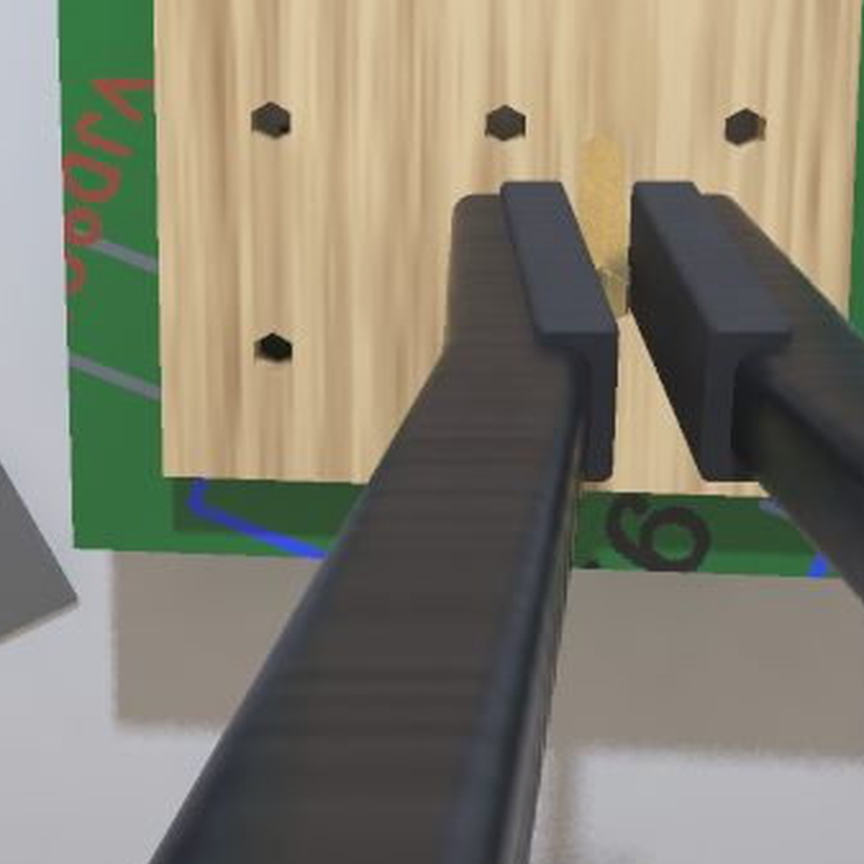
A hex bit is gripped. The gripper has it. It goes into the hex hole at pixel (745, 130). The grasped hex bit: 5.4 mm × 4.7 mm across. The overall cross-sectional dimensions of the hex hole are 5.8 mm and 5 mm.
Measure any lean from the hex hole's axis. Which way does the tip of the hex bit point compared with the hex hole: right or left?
Right
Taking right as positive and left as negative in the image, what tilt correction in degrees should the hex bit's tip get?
-7°
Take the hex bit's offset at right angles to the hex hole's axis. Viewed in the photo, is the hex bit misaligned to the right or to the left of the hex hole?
Left
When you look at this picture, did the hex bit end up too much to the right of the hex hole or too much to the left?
left
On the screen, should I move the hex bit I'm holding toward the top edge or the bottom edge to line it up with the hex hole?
top
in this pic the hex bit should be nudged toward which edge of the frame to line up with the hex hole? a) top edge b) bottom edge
a
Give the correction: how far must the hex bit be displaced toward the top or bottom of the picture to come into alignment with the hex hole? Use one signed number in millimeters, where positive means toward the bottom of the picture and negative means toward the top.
-3.3 mm
